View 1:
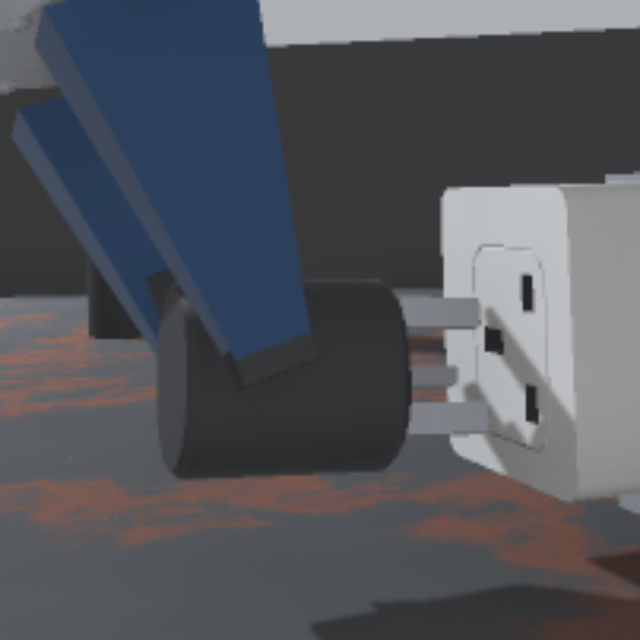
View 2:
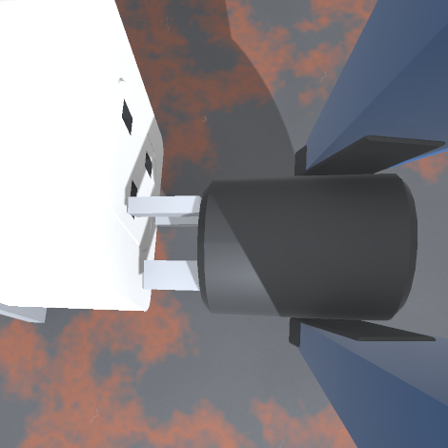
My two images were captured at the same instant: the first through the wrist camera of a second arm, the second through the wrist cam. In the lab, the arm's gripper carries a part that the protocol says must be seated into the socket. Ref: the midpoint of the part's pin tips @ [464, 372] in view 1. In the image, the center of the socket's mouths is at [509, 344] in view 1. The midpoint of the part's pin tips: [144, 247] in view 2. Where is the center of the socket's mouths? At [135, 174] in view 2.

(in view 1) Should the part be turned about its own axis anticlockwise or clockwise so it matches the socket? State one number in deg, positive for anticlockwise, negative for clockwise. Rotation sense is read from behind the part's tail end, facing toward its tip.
-16
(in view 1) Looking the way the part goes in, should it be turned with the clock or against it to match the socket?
With it
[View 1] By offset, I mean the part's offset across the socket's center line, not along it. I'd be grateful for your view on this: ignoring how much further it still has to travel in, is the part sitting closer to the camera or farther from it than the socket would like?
farther
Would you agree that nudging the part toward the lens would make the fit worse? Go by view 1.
No
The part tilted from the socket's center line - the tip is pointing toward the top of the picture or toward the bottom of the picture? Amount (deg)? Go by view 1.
4° down
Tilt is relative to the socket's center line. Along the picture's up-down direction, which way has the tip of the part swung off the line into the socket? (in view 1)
Downward
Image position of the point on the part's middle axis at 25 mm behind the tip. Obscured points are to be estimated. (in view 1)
[356, 374]
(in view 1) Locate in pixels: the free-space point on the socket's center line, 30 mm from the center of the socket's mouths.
[372, 355]
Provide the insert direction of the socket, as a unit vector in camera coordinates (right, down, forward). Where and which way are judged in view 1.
[0.93, 0.00, 0.37]
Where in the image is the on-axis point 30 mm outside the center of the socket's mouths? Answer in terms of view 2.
[246, 173]
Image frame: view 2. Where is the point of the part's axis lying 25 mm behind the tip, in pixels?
[233, 248]
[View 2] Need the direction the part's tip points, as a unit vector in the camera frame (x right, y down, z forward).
[-0.98, -0.02, 0.19]
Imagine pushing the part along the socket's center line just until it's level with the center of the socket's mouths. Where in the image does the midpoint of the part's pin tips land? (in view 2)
[137, 247]
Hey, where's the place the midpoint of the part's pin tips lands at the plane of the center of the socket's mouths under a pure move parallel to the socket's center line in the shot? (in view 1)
[473, 371]
